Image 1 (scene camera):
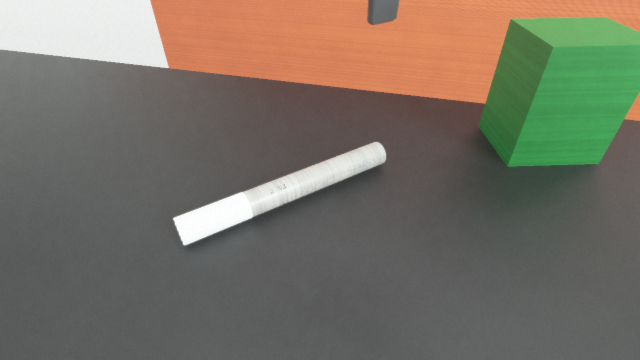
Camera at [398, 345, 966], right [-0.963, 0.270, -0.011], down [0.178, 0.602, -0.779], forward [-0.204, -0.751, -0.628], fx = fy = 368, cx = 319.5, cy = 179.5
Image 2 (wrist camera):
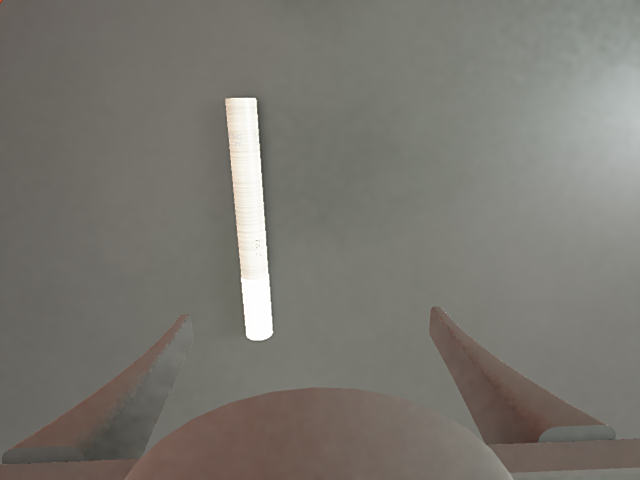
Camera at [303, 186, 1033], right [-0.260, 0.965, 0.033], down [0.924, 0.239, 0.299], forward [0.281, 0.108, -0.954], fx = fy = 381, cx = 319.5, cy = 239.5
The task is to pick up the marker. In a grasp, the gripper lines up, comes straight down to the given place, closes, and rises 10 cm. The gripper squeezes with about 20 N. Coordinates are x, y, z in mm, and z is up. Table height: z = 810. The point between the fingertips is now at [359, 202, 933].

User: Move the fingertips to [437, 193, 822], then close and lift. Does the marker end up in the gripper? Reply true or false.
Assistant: false

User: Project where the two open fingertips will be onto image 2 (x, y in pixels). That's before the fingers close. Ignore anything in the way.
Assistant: [207, 339] and [319, 336]

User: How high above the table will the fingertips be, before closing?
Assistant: 12 mm
